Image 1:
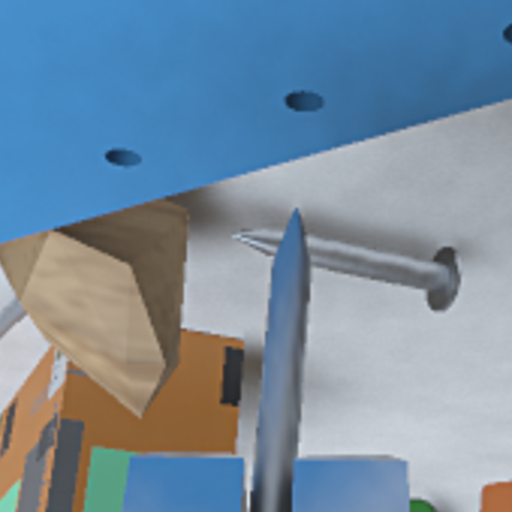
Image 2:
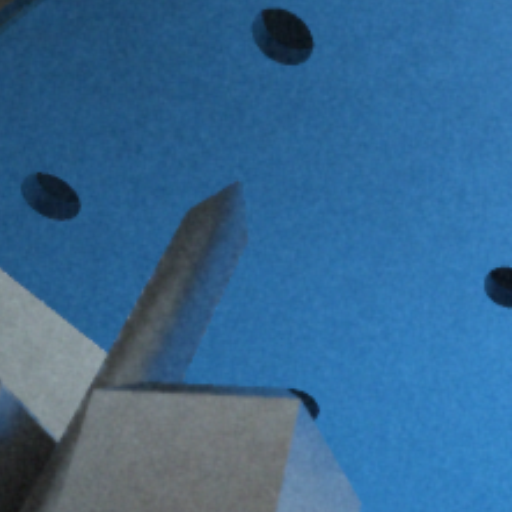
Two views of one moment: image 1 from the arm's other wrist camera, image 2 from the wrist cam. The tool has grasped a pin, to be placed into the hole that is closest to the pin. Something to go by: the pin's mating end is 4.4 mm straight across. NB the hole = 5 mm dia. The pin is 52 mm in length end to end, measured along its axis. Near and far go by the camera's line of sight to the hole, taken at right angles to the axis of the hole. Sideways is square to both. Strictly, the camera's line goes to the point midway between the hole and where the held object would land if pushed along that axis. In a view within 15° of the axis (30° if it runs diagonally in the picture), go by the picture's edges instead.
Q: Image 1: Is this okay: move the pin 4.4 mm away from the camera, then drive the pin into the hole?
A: Yes. It's already straight, so go ahead.
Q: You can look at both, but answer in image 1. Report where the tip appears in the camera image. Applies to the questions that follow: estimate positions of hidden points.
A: [296, 209]
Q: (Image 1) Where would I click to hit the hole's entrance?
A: [304, 101]
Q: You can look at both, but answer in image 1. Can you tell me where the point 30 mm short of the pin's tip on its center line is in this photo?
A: [274, 480]
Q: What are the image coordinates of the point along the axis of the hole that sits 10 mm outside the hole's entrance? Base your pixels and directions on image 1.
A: [300, 173]
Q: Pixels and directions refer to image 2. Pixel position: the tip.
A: [239, 184]
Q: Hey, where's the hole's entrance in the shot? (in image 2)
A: [282, 37]
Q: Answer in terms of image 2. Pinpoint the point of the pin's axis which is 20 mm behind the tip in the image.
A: [160, 339]
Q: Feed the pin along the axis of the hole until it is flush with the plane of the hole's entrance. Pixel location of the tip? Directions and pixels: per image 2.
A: [294, 86]
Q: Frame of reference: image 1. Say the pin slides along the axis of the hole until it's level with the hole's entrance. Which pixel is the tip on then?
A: [304, 82]
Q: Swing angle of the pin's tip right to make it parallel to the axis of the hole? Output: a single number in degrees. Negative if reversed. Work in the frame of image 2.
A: 1
